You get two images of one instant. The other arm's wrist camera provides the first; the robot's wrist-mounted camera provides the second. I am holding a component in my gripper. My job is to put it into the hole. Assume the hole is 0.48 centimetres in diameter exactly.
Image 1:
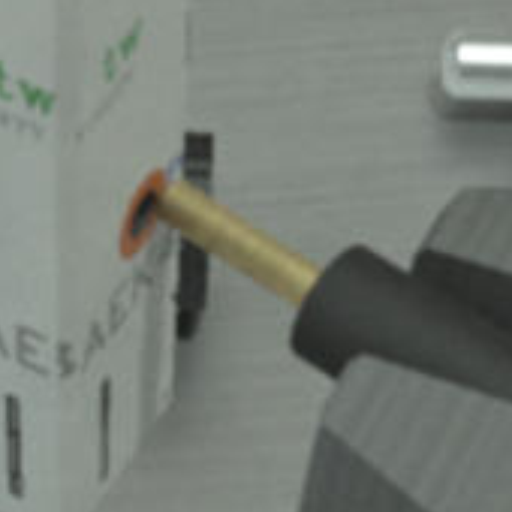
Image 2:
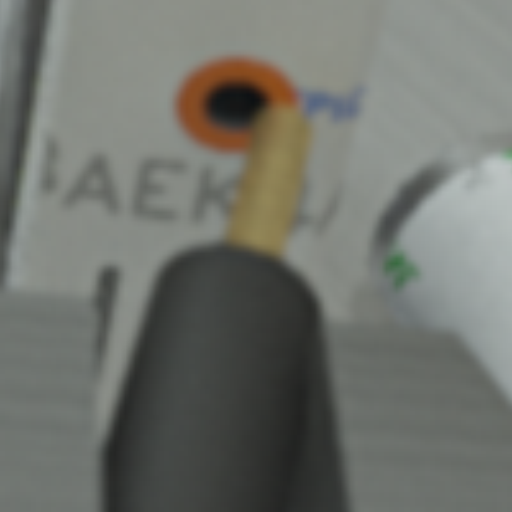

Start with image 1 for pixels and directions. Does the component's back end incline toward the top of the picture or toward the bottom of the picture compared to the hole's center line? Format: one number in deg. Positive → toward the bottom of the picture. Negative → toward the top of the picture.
9
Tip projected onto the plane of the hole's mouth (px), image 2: (285, 119)

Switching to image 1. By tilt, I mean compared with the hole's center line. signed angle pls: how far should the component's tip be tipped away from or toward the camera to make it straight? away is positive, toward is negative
-8°

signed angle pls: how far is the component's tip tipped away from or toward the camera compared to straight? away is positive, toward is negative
+8°

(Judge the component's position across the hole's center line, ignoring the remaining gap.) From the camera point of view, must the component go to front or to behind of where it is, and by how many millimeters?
To front, 2.8 mm

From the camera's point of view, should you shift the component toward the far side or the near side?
The near side
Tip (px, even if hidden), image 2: (285, 124)
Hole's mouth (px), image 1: (142, 214)
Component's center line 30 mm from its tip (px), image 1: (446, 374)
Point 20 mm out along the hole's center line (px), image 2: (244, 327)
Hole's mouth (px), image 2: (236, 105)
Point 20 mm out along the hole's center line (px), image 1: (353, 301)
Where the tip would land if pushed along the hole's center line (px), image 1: (161, 195)
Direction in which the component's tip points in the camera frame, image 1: [-0.76, -0.51, 0.39]
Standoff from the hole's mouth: 0.4 mm

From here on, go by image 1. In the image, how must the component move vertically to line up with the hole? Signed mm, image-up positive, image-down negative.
-2.1 mm

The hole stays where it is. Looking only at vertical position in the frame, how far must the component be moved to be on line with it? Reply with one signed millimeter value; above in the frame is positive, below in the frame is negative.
-2.1 mm
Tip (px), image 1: (166, 197)

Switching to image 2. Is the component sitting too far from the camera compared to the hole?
Yes

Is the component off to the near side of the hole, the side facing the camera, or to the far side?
far
